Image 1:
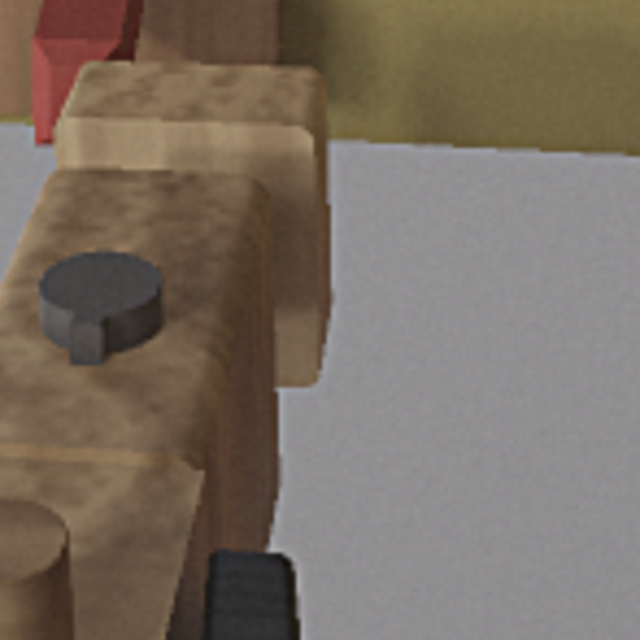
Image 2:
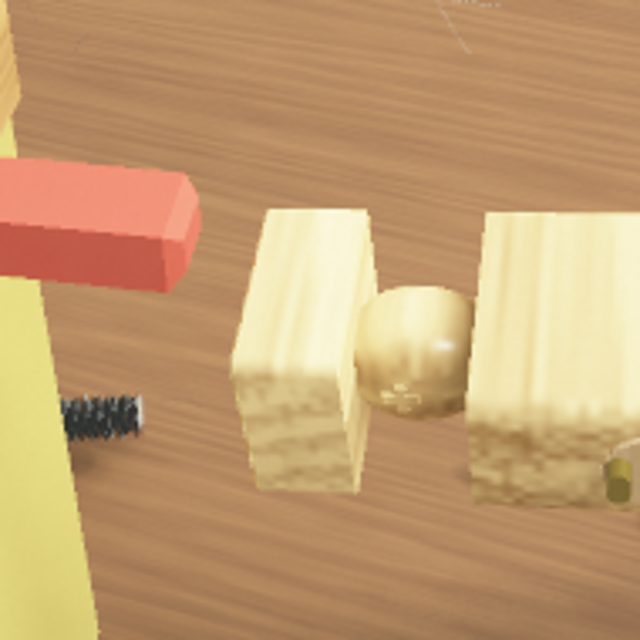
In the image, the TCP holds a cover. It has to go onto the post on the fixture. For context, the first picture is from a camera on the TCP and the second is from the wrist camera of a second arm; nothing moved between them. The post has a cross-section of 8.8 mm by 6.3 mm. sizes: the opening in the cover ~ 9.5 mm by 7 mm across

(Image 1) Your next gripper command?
Tilt the cover's rear end 5° to the right, pivoting on its leading end. Roll it 4° clockwise, as seen from its rear end. Shift the cover 10.3 mm to the left and 1.7 mm nearer to the camera. Then guide it straight on.
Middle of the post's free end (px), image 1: [74, 102]
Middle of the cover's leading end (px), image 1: [207, 189]
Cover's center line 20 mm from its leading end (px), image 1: [161, 343]
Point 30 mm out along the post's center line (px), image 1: [23, 330]
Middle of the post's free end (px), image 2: [192, 234]
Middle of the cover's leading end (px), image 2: [262, 348]
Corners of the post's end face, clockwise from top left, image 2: [198, 197], [200, 227], [186, 271], [183, 241]
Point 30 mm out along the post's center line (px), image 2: [538, 268]
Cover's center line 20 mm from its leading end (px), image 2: [486, 355]
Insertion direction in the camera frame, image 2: [-0.99, -0.10, 0.11]
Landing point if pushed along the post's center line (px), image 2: [192, 340]
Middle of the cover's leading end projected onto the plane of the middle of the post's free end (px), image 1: [211, 146]
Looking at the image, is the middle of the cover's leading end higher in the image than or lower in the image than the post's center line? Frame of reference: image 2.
Lower
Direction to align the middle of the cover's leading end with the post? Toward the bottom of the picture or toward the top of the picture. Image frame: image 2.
Up
